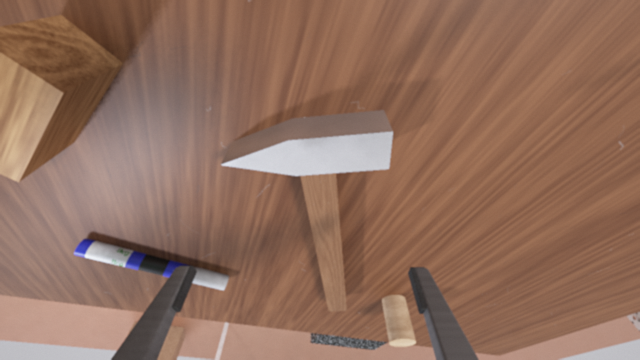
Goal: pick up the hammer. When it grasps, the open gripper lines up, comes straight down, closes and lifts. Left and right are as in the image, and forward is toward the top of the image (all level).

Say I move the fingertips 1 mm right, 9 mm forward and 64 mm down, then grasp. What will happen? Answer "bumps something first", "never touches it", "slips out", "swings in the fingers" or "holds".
holds

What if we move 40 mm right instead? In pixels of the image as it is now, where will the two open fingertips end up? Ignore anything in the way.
(277, 268) and (492, 270)

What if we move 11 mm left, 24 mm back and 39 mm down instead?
(214, 230) and (368, 231)
